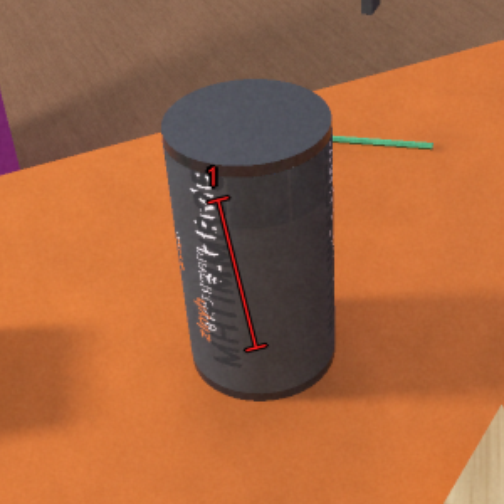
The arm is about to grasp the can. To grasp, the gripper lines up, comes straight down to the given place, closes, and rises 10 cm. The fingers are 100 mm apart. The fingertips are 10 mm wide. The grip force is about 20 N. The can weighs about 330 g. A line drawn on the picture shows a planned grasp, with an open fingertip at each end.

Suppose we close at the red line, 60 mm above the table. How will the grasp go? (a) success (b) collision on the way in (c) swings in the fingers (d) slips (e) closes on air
a
